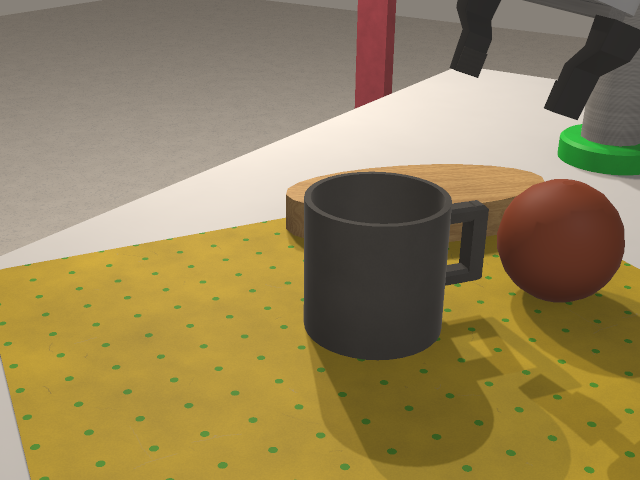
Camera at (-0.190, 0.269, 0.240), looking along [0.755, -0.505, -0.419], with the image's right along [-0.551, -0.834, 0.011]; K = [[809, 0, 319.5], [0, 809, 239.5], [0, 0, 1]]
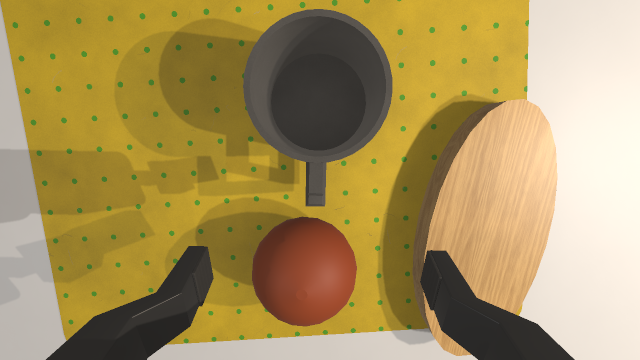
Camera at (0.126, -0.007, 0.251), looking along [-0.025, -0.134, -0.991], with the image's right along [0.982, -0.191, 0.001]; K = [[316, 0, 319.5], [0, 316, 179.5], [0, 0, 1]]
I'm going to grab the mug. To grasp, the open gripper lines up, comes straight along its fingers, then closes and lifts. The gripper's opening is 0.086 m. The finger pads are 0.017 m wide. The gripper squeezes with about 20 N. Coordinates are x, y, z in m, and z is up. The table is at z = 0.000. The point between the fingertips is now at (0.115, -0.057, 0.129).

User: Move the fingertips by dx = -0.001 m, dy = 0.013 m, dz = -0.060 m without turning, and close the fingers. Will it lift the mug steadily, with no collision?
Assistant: No

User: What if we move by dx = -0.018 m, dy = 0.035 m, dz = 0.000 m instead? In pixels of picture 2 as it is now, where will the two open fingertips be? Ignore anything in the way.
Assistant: (144, 186) and (364, 190)

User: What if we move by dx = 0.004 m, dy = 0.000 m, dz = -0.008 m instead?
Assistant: (227, 253) and (426, 257)

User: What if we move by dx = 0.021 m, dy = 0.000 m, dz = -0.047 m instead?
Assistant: (277, 221) and (433, 224)

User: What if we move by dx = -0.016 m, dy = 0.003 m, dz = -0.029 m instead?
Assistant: (197, 240) and (370, 243)

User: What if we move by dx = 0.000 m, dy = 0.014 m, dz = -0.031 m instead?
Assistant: (225, 211) and (398, 214)

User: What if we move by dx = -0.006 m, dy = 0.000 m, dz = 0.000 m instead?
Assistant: (196, 265) and (408, 269)
